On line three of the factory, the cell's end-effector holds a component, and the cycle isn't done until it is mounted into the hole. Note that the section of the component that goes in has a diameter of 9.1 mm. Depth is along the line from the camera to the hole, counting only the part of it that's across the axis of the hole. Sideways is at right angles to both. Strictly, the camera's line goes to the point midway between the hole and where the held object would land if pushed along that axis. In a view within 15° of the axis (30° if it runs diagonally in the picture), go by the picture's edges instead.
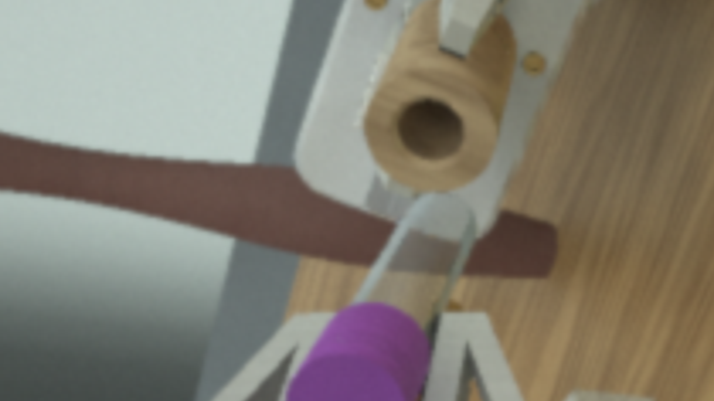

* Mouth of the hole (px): [430, 133]
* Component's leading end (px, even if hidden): [442, 224]
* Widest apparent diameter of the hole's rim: 68 px
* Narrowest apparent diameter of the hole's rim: 60 px
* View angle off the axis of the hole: 25°
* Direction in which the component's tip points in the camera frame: [-0.01, -0.36, 0.93]
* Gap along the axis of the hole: 0.0295 m
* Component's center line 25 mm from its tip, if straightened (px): [413, 326]
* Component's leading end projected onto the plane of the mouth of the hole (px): [469, 131]
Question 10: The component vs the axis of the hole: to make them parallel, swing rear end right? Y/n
Yes
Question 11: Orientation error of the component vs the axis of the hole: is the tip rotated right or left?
Right
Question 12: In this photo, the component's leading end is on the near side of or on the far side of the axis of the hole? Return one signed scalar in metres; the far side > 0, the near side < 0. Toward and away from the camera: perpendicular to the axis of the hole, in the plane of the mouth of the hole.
-0.0022
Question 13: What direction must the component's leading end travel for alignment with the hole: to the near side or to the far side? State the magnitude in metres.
0.0022 m to the far side
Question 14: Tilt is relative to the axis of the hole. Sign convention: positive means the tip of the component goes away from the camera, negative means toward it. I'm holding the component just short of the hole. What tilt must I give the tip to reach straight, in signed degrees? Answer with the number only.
-9
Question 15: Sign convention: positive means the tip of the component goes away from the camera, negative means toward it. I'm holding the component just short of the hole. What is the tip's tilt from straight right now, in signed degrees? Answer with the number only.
9
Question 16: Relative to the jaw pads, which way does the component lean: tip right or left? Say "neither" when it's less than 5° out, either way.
neither
